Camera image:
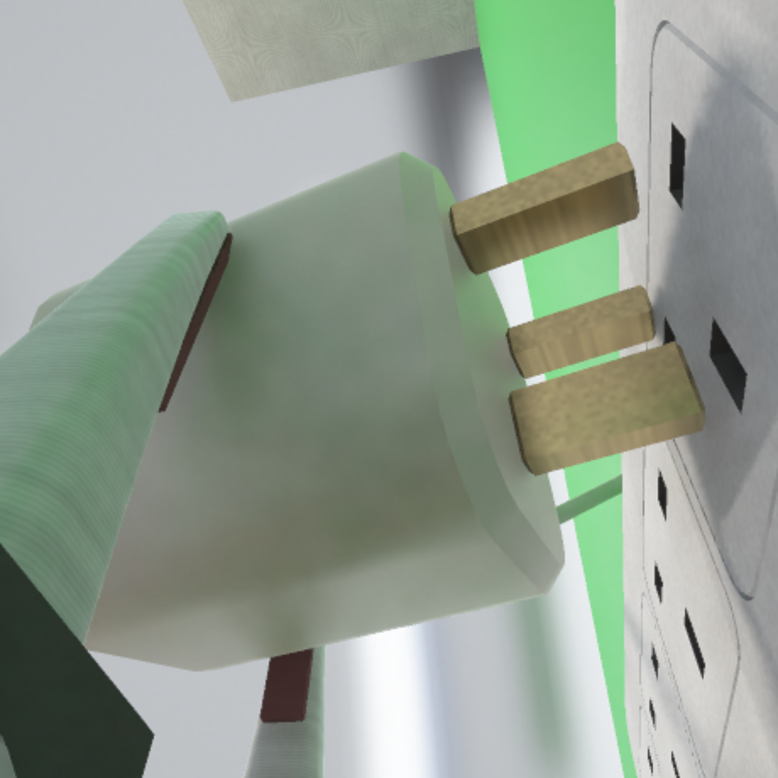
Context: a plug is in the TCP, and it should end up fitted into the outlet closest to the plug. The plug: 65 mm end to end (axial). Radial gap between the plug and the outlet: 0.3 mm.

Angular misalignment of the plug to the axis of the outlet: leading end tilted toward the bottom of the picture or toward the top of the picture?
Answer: up
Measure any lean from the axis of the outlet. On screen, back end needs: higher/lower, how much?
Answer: Higher, 8°
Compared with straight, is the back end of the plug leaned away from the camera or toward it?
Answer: Away from the camera
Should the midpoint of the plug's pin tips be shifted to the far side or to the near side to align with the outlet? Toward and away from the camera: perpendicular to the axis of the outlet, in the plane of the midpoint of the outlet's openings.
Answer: near side
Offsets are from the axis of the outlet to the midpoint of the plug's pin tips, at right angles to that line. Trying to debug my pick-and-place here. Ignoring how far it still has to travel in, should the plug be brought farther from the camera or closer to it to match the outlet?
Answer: Closer
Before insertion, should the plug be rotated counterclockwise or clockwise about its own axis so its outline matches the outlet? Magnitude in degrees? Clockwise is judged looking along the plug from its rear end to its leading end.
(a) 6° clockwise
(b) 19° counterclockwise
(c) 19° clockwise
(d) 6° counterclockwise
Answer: b
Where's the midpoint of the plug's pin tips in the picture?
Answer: (669, 322)
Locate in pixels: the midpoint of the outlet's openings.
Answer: (700, 317)
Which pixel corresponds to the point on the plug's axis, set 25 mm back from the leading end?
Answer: (438, 394)
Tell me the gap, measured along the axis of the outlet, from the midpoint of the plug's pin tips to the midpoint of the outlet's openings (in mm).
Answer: 2
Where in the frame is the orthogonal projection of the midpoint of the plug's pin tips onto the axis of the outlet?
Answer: (677, 320)
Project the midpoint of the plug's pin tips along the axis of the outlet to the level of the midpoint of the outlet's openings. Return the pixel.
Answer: (691, 319)
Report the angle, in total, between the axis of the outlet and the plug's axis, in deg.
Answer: 10
